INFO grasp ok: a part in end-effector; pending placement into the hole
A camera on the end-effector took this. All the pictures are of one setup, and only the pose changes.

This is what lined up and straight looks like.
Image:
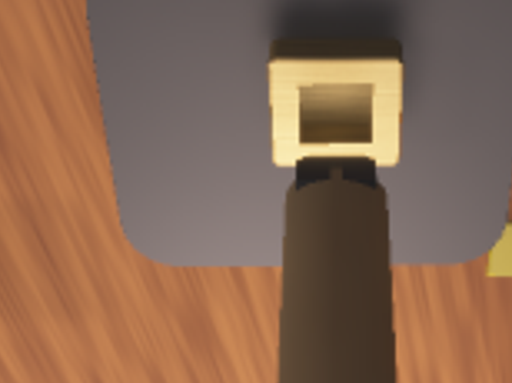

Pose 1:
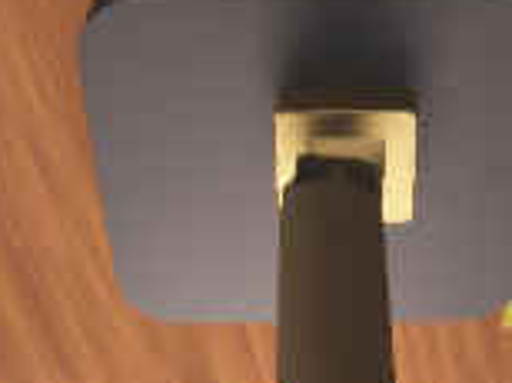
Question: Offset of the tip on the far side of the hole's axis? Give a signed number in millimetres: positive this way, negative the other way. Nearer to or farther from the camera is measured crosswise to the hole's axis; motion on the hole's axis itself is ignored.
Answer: 1
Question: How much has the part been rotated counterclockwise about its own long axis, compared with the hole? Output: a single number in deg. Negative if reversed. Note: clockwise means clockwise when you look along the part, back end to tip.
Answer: -8
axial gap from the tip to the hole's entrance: 1 mm

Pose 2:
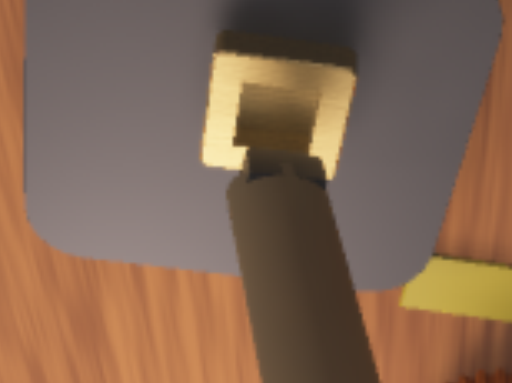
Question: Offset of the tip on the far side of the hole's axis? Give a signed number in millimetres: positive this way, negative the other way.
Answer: 6
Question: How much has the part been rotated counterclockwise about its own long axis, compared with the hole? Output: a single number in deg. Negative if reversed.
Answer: -6
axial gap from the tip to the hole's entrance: 7 mm

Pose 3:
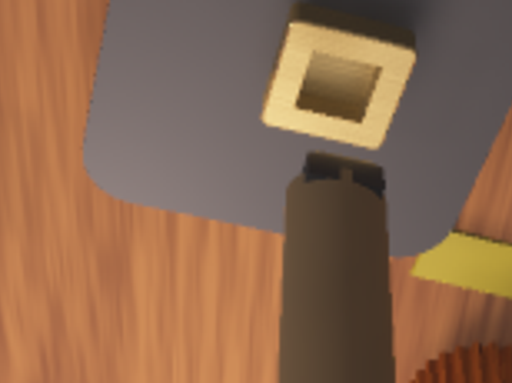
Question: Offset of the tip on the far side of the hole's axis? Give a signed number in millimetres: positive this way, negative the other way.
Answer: 2
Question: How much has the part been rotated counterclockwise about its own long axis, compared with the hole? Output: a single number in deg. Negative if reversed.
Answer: 2
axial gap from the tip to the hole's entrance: 24 mm

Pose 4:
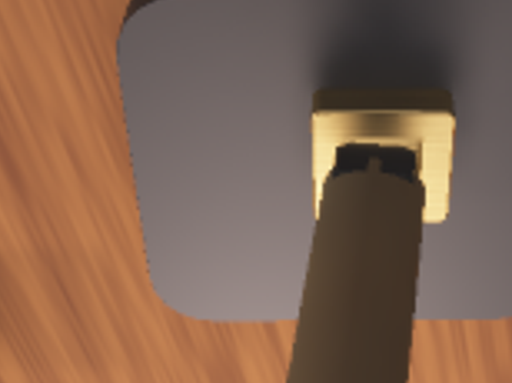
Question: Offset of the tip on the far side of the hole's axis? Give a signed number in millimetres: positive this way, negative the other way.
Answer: -3
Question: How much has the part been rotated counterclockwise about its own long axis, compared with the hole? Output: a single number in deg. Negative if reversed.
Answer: 0
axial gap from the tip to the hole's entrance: 3 mm

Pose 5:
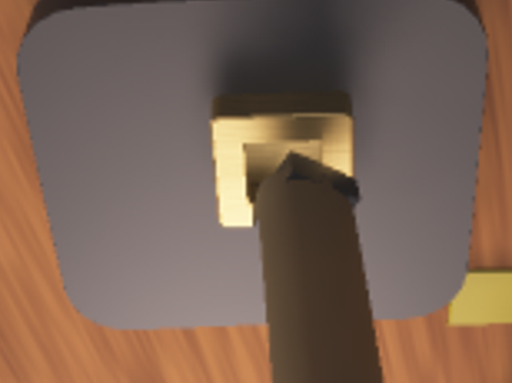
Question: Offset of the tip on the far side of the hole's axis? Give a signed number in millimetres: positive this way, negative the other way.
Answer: -1
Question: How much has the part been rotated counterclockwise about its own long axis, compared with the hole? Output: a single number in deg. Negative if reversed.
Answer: -32
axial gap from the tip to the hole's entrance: 3 mm

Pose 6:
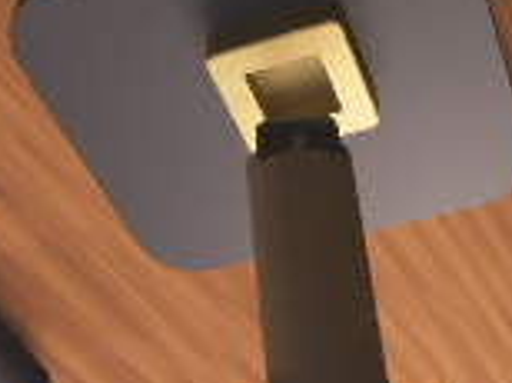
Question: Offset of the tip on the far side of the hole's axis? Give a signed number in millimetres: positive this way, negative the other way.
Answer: 0
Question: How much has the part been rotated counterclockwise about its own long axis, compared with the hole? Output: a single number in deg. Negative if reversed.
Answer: -18
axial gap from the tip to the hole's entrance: 10 mm

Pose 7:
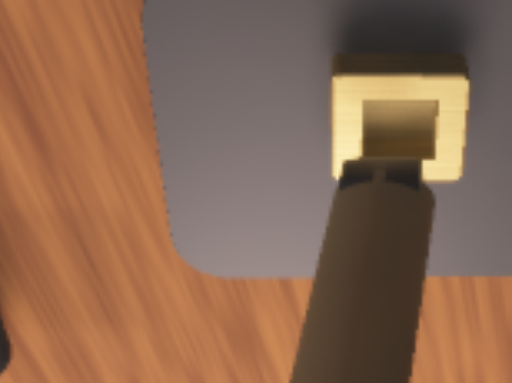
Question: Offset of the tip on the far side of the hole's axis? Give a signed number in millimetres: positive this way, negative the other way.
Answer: 0
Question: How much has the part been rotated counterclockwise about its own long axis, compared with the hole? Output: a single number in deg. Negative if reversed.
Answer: 7
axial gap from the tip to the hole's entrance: 12 mm
